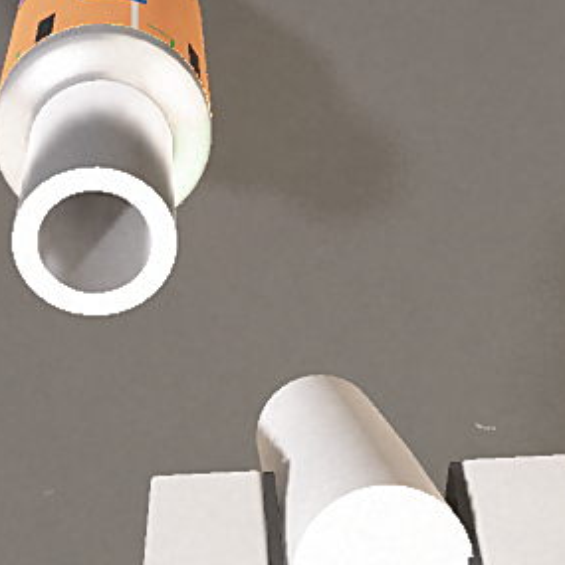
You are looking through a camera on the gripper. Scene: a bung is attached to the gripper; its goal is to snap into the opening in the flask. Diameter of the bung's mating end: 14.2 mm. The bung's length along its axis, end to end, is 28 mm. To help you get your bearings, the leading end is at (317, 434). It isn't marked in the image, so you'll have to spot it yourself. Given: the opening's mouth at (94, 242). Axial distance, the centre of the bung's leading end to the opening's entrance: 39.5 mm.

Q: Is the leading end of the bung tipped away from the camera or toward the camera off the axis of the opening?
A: away
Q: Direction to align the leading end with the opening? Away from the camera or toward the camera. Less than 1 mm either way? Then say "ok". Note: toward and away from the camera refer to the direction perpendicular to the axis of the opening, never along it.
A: toward
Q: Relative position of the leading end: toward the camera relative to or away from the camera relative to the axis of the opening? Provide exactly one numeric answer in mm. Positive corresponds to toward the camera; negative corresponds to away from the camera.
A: -2.1
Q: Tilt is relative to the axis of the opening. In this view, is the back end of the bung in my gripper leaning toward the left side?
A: No
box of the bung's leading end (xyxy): [256, 375, 378, 492]
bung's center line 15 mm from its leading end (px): (349, 501)
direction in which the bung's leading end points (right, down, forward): [-0.08, -0.12, 0.99]
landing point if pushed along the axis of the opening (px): (283, 247)
